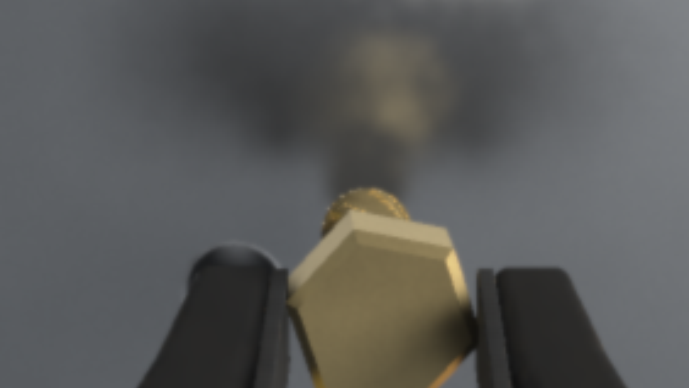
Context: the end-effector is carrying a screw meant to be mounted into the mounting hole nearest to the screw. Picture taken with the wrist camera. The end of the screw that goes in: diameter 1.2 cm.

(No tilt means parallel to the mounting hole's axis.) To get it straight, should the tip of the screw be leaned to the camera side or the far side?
Lean it 4° to the camera side.

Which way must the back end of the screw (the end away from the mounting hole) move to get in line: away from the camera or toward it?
Away from the camera

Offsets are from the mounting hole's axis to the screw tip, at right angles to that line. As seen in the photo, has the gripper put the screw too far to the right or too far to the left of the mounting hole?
It has put it too far to the right.

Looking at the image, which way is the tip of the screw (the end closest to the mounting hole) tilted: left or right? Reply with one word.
left

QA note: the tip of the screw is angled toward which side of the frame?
Left

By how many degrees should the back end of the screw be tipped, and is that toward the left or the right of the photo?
3°, toward the left.

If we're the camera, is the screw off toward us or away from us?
toward us

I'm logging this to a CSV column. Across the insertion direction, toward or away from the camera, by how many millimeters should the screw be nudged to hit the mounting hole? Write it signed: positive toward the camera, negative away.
-14.2
